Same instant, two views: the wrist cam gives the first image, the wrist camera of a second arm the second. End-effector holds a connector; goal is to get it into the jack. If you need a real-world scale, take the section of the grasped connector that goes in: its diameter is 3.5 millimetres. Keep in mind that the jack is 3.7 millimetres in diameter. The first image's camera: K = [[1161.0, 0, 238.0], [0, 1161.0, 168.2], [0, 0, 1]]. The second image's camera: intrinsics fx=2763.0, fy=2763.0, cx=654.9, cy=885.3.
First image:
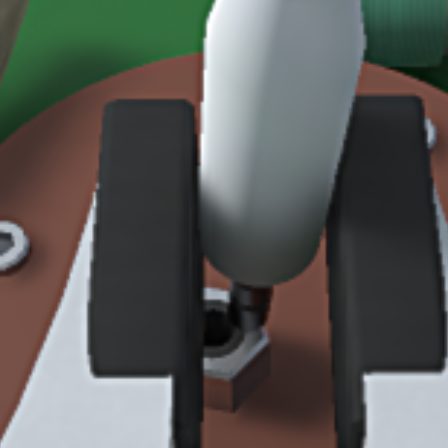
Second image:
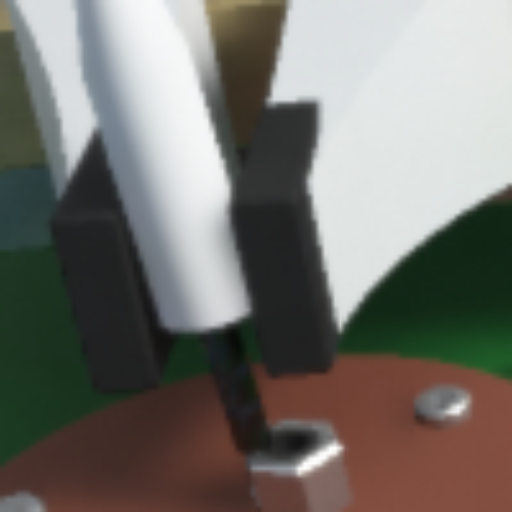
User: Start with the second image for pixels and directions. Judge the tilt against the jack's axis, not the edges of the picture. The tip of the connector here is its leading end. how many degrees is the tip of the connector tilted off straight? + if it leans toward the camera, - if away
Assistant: +6.0°

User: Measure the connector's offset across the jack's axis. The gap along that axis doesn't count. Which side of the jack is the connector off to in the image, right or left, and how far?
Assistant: Left, 3.1 mm

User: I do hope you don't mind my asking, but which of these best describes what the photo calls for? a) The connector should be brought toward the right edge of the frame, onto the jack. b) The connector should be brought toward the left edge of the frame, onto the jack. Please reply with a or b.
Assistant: a

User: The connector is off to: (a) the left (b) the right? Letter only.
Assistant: a

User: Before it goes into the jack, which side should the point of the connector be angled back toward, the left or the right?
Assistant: It should be angled back toward the left.

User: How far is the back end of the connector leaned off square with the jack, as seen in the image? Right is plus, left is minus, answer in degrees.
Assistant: -3.3°

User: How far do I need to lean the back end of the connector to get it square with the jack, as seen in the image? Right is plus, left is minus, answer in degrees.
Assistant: 3.3°
